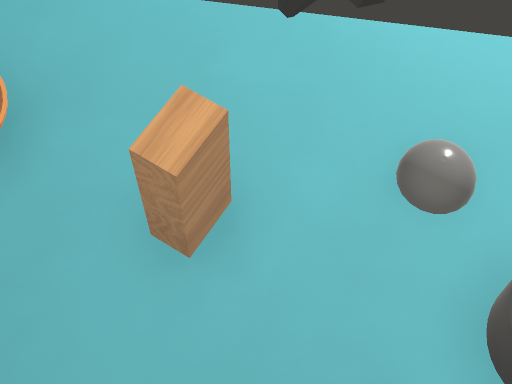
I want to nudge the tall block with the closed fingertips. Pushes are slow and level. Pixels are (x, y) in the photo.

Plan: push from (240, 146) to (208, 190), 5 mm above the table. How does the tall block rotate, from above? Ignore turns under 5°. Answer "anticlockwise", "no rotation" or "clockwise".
no rotation
